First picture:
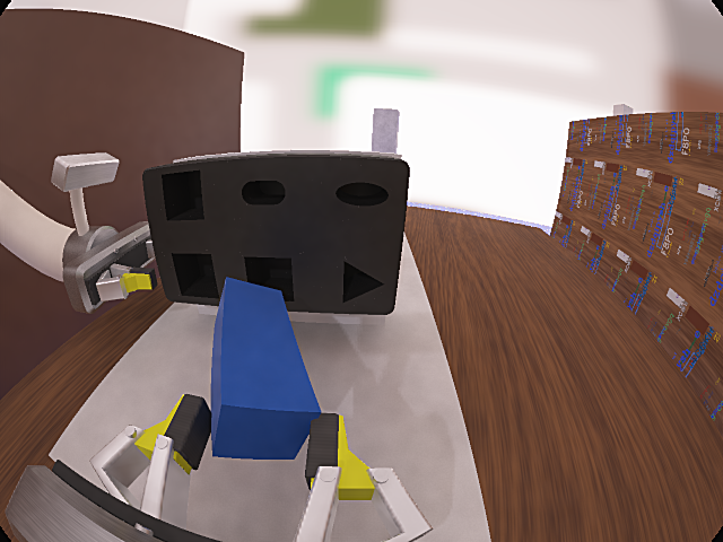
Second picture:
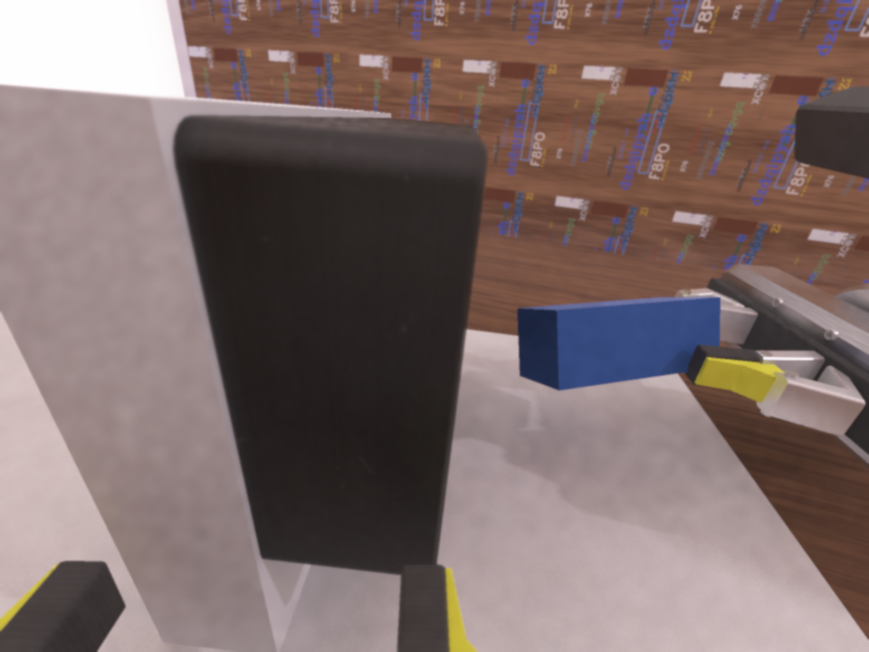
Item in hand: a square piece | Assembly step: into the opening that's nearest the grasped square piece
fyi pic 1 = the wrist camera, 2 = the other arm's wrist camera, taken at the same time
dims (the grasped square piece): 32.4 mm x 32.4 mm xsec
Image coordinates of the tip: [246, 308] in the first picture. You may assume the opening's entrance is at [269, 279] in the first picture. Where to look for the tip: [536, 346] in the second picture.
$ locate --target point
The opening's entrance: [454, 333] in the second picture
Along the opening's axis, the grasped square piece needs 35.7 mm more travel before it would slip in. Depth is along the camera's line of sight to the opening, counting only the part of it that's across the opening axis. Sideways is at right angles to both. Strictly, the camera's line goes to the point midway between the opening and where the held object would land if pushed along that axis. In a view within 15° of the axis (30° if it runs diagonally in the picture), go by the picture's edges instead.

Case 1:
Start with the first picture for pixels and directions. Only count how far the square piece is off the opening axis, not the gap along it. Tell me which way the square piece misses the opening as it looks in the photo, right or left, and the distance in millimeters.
Left, 3 millimeters
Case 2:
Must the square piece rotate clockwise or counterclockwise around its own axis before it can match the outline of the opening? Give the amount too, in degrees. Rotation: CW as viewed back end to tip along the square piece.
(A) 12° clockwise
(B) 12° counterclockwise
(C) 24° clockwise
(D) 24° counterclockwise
D
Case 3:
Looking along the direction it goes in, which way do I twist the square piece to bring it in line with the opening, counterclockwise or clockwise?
Twist it 24° counterclockwise.
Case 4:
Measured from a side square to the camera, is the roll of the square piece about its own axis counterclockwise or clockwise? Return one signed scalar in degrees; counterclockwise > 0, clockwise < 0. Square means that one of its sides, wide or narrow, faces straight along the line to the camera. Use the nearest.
-18
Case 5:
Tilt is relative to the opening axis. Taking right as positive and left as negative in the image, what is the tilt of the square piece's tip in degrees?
-17°
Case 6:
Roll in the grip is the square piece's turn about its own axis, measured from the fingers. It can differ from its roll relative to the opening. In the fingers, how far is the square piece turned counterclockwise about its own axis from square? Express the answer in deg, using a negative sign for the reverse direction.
-23
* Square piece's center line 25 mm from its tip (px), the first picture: [248, 334]
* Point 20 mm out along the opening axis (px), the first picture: [260, 294]
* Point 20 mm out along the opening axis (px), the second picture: [499, 338]
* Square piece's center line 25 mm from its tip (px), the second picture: [585, 341]
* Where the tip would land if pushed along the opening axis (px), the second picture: [454, 337]
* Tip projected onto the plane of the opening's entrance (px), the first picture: [263, 279]
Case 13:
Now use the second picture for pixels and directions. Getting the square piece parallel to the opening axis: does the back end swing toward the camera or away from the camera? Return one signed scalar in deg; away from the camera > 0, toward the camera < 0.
-18
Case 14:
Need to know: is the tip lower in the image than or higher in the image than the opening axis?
Lower
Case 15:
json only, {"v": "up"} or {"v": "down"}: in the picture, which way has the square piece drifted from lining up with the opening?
{"v": "down"}
